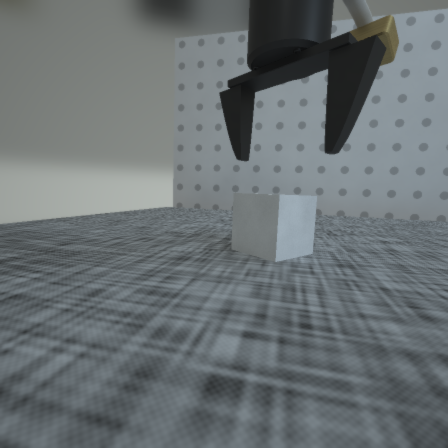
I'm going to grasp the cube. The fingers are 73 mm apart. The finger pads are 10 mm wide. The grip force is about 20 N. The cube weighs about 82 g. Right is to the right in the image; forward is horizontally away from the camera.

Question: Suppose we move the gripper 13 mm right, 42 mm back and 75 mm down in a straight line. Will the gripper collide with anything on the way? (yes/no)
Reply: yes
